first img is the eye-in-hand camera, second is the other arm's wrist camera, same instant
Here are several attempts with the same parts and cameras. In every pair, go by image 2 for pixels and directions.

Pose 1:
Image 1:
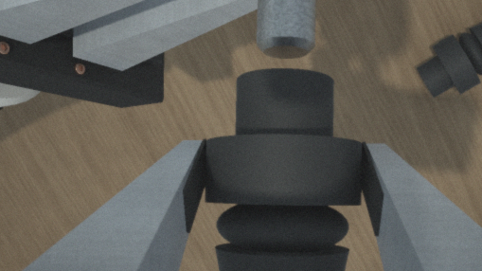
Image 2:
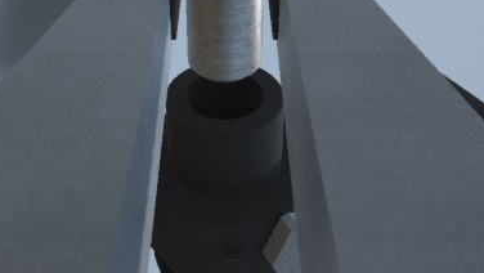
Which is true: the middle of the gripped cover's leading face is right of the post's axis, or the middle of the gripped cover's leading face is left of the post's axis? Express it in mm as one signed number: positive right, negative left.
0.0
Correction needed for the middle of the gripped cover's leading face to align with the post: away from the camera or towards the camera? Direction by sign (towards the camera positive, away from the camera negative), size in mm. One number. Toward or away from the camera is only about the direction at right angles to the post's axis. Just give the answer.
0.0
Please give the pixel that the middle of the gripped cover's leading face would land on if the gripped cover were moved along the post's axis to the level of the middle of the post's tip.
x=224, y=65

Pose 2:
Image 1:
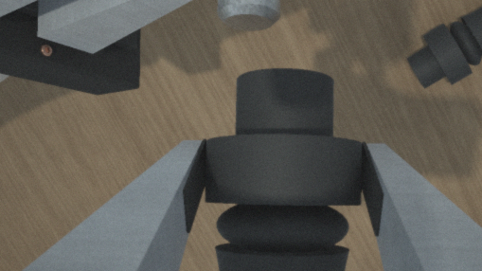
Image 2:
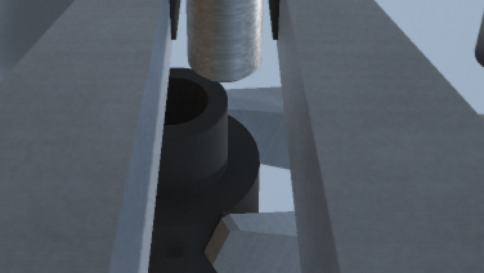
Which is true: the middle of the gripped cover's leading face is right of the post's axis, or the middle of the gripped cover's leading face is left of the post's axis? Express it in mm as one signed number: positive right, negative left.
-13.0
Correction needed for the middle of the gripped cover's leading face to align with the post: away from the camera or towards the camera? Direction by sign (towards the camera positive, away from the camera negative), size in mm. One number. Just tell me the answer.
5.0
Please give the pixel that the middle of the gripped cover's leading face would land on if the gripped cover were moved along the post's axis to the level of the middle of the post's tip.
x=169, y=54

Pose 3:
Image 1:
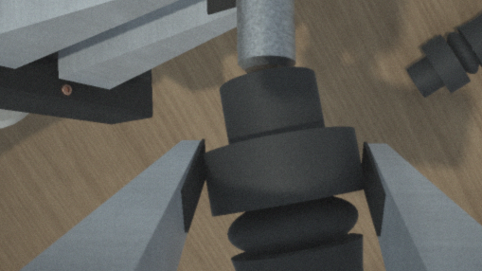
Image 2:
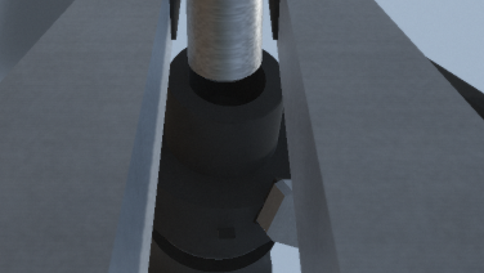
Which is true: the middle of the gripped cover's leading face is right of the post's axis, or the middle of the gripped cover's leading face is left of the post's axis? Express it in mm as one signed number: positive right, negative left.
0.5
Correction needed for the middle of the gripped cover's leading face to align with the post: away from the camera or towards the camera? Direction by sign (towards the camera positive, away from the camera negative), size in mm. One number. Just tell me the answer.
0.2
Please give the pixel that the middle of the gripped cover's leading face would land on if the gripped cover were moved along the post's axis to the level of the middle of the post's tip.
x=227, y=64

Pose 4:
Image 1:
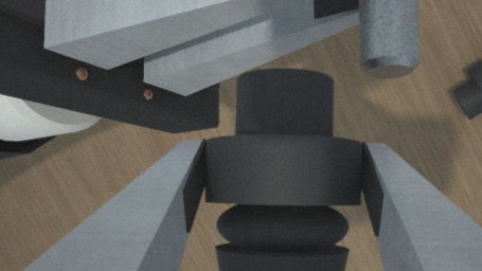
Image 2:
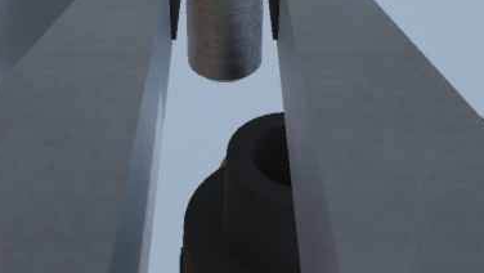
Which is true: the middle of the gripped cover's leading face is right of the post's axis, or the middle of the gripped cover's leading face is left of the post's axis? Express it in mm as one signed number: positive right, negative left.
16.1
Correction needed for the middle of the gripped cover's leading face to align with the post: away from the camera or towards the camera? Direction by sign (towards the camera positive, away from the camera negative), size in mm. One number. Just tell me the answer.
-25.7
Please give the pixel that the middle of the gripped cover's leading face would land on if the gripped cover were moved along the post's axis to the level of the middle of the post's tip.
x=298, y=145

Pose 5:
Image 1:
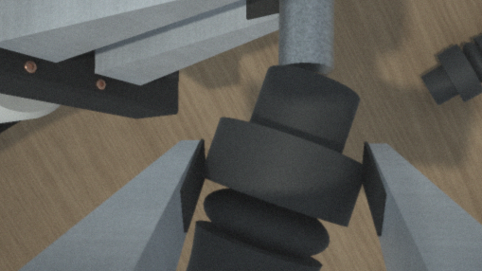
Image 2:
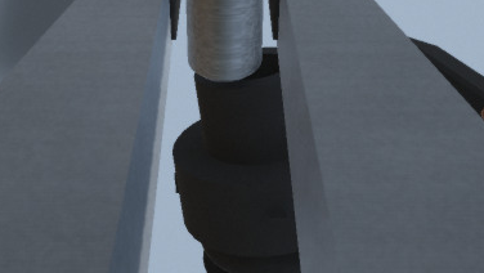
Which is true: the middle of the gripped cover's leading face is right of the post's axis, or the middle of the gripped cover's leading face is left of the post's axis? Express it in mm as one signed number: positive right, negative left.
6.2
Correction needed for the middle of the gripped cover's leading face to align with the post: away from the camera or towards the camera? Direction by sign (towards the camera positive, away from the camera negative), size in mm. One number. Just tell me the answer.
6.1
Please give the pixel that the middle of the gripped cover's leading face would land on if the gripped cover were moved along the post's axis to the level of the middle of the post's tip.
x=251, y=50

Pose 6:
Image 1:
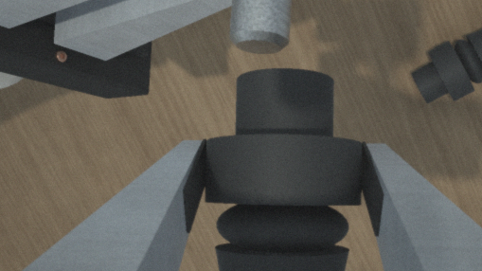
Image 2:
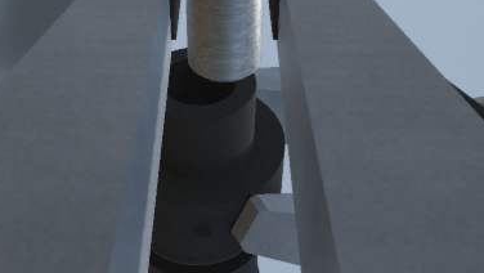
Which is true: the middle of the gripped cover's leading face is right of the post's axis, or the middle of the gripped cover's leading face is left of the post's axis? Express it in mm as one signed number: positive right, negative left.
-6.1
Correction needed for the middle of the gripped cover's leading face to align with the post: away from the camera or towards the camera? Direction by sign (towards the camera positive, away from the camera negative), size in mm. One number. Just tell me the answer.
6.0
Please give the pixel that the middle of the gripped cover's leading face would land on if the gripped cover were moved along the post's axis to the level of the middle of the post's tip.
x=198, y=51
